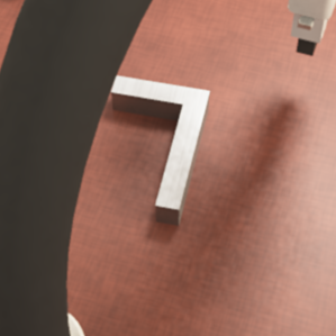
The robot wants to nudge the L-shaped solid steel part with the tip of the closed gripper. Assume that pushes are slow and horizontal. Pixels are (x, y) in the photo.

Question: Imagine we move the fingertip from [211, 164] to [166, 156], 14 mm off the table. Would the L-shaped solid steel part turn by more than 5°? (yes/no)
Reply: yes
